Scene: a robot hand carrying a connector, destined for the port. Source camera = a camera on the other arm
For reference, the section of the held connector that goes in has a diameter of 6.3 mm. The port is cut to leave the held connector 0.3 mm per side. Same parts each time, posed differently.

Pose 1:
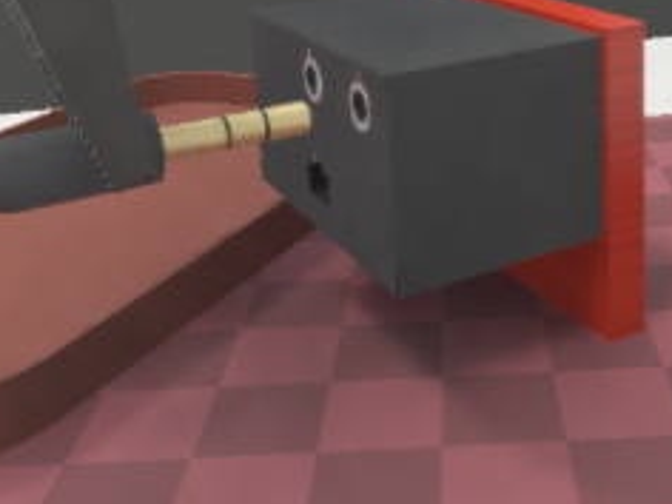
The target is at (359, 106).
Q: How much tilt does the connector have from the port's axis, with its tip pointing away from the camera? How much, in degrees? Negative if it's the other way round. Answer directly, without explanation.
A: 0

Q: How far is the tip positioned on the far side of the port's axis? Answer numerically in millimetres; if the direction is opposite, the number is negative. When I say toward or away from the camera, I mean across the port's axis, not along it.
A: 0.0
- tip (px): (308, 116)
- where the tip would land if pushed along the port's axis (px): (359, 106)

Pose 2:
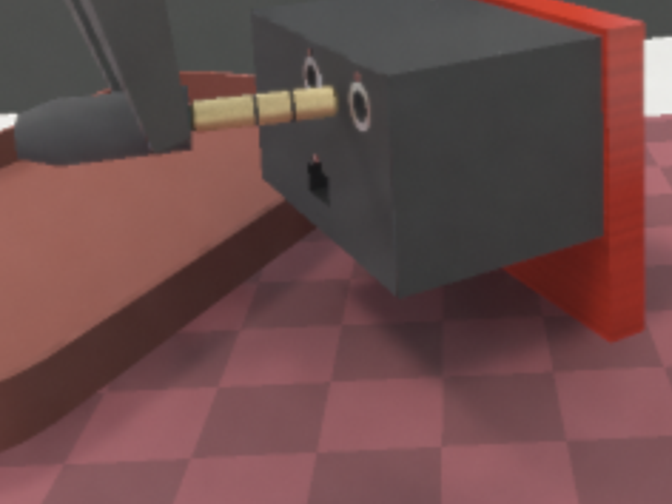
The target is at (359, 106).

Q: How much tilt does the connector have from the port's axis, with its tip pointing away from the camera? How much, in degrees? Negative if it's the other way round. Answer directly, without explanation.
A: -12

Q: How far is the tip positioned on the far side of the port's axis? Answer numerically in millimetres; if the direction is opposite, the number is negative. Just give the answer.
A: 8.9
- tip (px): (336, 100)
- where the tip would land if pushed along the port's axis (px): (341, 99)

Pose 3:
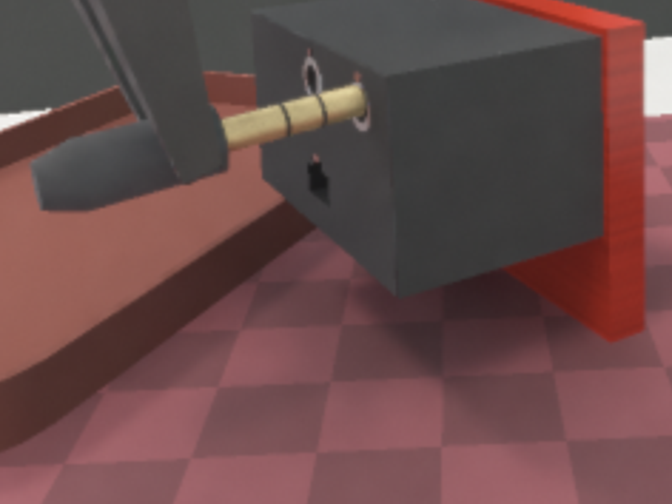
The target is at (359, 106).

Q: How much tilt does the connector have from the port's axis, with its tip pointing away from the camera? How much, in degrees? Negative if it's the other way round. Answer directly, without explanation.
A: -1

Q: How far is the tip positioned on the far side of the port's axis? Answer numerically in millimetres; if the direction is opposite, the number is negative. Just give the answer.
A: -2.5
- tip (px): (362, 99)
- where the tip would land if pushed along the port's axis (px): (363, 98)

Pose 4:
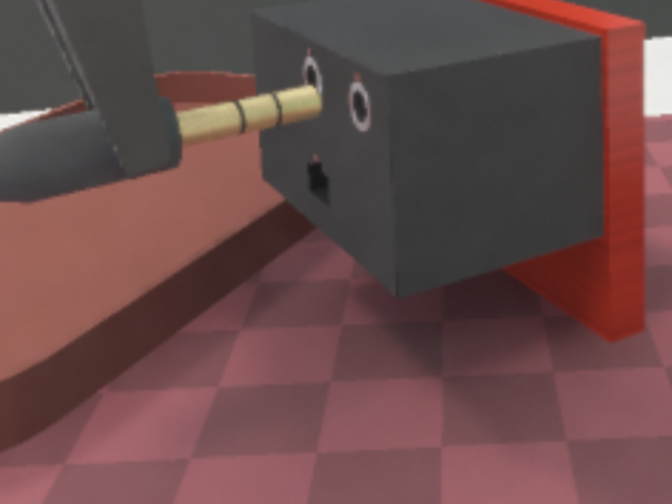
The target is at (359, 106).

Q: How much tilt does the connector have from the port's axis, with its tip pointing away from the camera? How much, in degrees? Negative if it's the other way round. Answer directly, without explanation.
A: 5

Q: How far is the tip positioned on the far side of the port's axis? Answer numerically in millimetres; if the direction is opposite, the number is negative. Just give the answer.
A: -1.6
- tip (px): (316, 100)
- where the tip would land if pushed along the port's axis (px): (360, 92)
